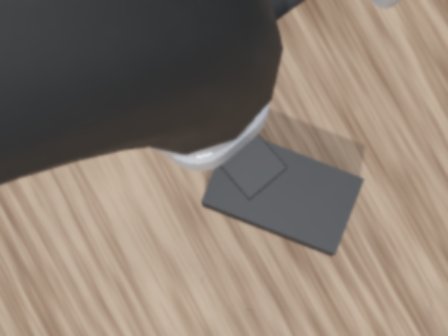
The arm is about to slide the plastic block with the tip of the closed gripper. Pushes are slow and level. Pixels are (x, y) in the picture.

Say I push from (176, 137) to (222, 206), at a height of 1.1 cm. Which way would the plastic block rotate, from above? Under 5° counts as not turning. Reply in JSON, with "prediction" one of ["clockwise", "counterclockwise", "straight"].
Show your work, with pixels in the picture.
In the picture, it goes mostly down.
The center of mass is at (281, 193).
The push's line passes left of the center of mass.
Pushing down, left of the center of mass, turns it counterclockwise.
Answer: {"prediction": "counterclockwise"}
